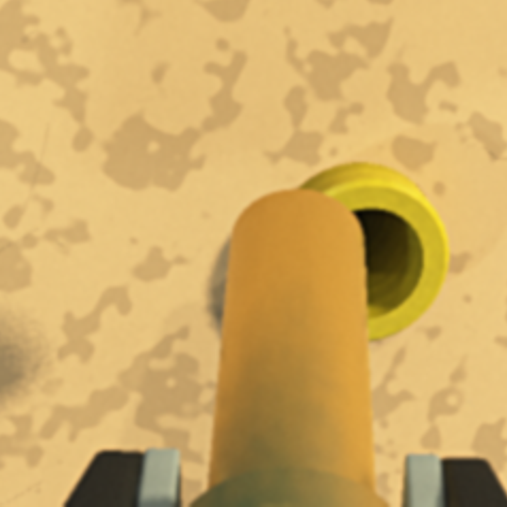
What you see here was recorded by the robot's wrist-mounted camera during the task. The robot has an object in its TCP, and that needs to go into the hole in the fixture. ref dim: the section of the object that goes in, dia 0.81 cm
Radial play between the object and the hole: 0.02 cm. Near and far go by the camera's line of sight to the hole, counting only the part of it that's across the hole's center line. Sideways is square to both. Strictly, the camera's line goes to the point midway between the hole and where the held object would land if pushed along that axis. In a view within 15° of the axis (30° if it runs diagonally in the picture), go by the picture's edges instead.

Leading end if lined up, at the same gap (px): (404, 330)
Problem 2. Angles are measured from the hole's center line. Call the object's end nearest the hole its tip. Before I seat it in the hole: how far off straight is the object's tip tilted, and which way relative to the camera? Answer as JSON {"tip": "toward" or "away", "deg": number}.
{"tip": "toward", "deg": 9}
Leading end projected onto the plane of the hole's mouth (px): (269, 185)
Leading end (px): (296, 243)
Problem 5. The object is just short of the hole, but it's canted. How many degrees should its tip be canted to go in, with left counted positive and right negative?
+16°
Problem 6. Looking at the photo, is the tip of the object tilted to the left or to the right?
To the right.
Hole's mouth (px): (366, 264)
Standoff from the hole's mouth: 10.3 mm
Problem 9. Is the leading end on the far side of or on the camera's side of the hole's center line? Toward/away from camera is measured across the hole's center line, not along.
Camera's side
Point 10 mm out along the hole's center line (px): (403, 328)
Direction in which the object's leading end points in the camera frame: [0.01, -0.45, 0.89]
